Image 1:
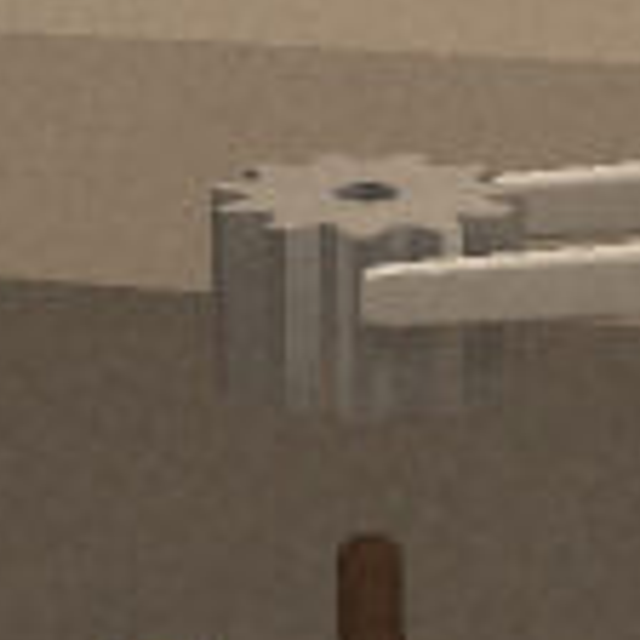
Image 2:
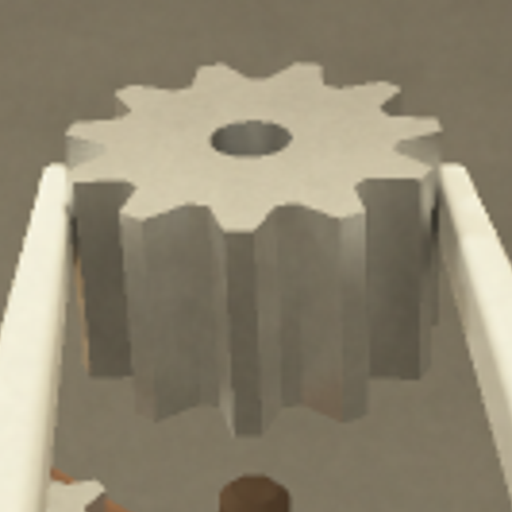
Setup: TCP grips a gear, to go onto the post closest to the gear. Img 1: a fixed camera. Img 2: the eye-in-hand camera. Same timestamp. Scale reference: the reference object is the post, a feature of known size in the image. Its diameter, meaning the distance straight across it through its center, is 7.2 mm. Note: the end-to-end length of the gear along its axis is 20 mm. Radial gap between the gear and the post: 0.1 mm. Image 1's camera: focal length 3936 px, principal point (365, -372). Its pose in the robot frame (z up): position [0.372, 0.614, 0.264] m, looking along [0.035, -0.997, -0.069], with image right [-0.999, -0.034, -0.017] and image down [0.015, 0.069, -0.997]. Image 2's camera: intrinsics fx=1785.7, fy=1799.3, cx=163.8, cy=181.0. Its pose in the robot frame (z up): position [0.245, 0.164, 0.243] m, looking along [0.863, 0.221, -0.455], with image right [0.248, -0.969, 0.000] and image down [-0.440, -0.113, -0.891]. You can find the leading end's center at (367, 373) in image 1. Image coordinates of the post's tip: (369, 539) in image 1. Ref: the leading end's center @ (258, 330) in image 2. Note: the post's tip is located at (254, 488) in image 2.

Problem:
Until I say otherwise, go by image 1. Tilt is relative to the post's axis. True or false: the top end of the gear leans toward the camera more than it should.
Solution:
True
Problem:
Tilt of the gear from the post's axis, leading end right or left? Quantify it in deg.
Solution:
left, 0.9°
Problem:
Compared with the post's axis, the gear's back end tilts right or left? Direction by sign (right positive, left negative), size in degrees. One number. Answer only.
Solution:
0.9
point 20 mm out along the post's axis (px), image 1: (366, 359)
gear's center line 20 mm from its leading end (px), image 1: (367, 195)
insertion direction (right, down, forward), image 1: [0.02, 1.00, 0.07]
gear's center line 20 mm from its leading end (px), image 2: (250, 141)
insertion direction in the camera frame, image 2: [0.00, 0.89, 0.45]
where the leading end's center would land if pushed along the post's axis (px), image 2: (254, 489)
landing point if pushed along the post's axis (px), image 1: (370, 539)
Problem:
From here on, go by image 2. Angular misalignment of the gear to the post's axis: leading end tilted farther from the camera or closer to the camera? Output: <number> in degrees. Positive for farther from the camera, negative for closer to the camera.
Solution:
0.4
